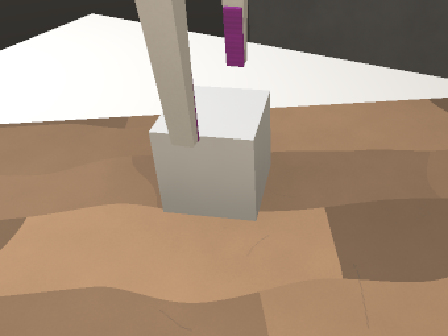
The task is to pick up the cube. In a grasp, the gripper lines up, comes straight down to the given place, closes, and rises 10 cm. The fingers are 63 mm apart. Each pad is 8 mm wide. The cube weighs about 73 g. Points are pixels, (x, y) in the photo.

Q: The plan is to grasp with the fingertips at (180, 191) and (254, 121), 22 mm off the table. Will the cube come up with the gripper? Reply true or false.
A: true
